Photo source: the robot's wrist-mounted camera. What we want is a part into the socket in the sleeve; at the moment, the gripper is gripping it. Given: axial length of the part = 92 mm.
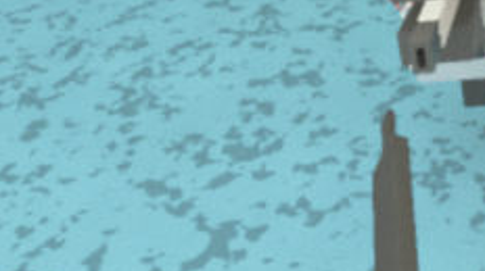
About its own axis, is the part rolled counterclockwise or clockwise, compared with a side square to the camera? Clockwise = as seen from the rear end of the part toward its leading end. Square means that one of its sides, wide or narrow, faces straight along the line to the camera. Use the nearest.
Clockwise
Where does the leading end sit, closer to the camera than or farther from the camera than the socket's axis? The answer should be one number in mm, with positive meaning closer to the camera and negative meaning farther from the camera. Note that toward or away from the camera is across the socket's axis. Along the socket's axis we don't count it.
-2.6
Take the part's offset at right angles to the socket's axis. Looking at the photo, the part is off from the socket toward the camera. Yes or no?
No
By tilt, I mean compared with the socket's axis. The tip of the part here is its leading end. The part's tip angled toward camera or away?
toward
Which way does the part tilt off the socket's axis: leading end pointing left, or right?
Left
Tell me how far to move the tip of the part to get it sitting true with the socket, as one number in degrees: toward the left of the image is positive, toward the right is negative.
-15.1°
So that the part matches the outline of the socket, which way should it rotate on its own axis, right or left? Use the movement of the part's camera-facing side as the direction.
Left
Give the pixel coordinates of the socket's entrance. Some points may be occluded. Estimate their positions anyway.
[421, 58]
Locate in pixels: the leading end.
[387, 113]
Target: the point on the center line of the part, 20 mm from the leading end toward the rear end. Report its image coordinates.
[391, 185]
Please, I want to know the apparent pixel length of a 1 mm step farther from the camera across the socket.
4.5
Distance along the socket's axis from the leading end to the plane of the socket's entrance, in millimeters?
23.3 mm
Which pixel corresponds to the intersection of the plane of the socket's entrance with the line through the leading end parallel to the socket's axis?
[407, 65]
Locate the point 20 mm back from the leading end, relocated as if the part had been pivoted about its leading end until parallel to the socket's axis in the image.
[365, 165]
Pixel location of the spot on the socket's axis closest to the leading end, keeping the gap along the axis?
[402, 105]
